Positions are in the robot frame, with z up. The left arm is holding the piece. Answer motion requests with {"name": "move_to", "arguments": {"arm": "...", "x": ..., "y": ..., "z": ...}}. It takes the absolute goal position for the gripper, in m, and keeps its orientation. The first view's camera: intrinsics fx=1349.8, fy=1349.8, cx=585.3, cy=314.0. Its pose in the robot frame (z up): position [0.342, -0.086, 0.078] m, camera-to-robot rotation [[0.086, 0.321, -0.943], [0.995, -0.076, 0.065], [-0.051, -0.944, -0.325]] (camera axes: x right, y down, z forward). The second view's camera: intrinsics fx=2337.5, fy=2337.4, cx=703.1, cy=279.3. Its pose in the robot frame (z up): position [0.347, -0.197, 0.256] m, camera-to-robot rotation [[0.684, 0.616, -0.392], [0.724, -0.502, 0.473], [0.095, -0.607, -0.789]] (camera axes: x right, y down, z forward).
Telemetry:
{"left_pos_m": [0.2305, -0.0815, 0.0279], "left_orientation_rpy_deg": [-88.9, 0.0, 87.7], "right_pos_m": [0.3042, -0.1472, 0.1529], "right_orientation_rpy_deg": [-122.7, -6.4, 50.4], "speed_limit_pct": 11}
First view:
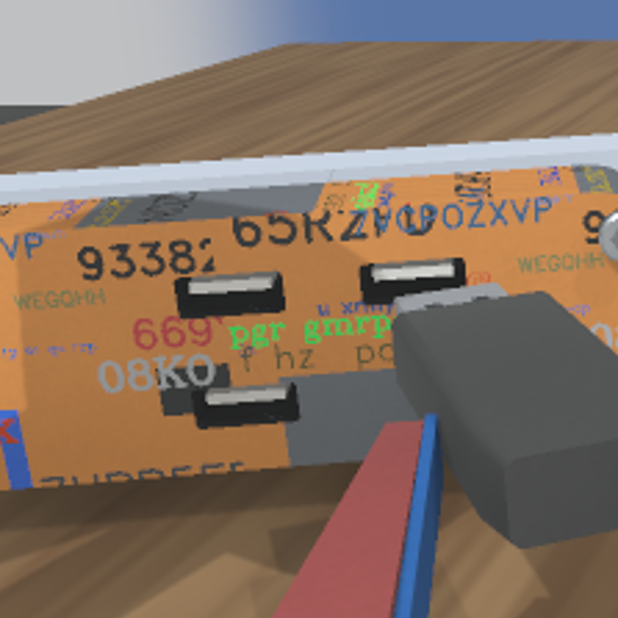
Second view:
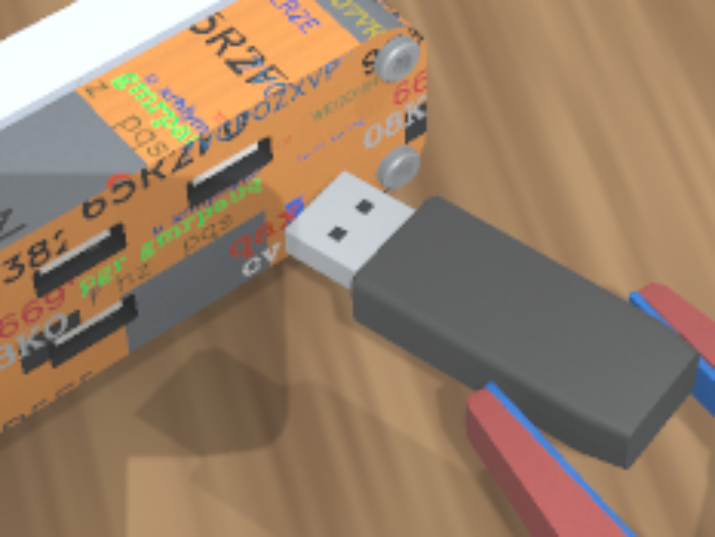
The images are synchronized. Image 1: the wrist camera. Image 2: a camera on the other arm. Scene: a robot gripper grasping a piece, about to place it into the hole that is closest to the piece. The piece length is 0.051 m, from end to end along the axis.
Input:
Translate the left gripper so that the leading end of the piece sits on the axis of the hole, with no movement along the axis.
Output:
{"name": "move_to", "arguments": {"arm": "left", "x": 0.2305, "y": -0.0857, "z": 0.0278}}

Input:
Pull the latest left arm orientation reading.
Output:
[-88.9, 0.0, 87.7]
